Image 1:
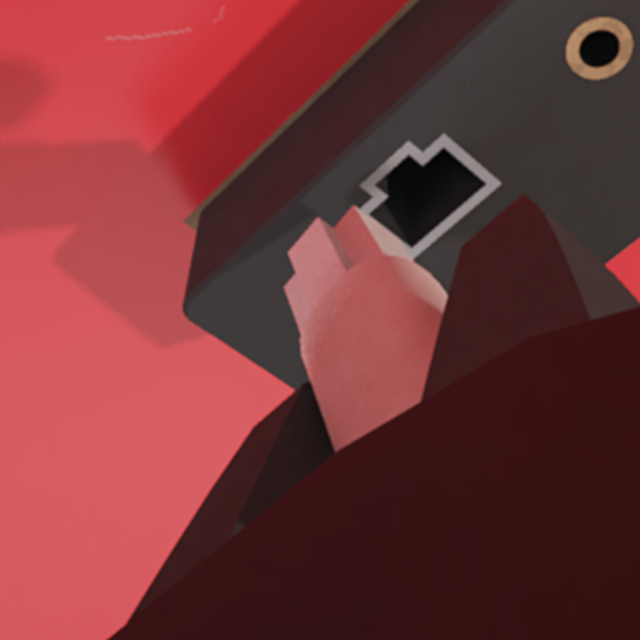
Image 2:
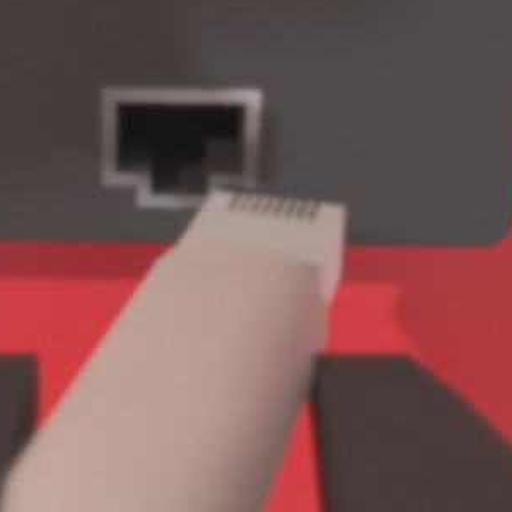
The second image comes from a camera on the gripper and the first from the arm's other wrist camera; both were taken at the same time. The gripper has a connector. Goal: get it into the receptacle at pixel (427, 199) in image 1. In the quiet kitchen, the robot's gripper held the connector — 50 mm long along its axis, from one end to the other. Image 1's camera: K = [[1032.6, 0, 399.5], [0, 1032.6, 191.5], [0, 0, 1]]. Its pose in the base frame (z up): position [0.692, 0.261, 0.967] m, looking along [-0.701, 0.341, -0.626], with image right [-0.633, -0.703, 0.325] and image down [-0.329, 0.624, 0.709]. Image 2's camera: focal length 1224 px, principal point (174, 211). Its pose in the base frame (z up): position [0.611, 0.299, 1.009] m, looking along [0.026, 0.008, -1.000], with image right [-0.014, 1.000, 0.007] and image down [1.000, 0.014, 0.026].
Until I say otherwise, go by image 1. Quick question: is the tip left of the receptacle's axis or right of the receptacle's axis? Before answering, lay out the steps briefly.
Tip at (341, 262), receptacle at (427, 199)
Gap along the axis ≈ 8.6 mm
Pushed straight in, it lands at (340, 218)
Its miss has a component of 88.2 px left
Scale that way ≈ 8.72 px/mm
Offset = 88.2 / 8.72 = 10.1 mm
Final answer: Left

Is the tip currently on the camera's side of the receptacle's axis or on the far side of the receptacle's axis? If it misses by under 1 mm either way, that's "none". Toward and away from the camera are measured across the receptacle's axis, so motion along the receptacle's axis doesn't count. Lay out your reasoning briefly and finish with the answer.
Image 1: tip at (341, 262), receptacle at (427, 199)
Image 2: tip at (277, 232), receptacle at (180, 138)
Let g be the gap along the axis, d the offset away from image 1's camera, and s the offset to the right in image 1
s ≈ -10.1 mm
In image 1 it looks 5.3 mm out along the axis: 0.54 g + 0.84 d + 0.07 s = 5.3
In image 2 it looks 8.4 mm out along the axis: 0.35 g - 0.68 d - 0.65 s = 8.4
Solving: g = 8.5 mm, d = 1.7 mm
Final answer: Far side

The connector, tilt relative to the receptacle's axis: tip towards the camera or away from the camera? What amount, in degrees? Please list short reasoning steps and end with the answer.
Tip at (341, 262)
20 mm back along its center line: (385, 347)
If it were straight, that would be at (343, 390)
The difference has a component of 32.4 px towards the camera
At about 8.32 px/mm, that's 32.4 / 8.32 = 3.9 mm
Its rear end leans asin(3.9 / 20) = 11° that way, so its tip points away from the camera
Final answer: Away, 11°

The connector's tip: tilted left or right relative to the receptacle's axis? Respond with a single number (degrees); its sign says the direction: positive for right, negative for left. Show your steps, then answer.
Tip at (341, 262)
20 mm back along its center line: (385, 347)
If it were straight, that would be at (343, 390)
The difference has a component of 45.5 px right
At about 11.0 px/mm, that's 45.5 / 11.0 = 4.1 mm
Its rear end leans asin(4.1 / 20) = 12° that way, so its tip points left
Final answer: -12

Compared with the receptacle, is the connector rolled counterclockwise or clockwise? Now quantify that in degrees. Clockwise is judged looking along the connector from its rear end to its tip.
Counterclockwise, 1°
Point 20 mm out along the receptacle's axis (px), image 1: (443, 308)
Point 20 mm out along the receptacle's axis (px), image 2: (182, 228)
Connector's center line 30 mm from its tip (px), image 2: (184, 413)
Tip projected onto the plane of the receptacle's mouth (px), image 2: (270, 194)

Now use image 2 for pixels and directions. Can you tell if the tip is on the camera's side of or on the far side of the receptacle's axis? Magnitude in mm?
Far side, 6.6 mm

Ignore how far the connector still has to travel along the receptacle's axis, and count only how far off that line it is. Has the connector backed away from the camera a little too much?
Yes

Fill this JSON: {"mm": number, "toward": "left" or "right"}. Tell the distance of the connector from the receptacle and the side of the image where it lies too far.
{"mm": 7.8, "toward": "right"}
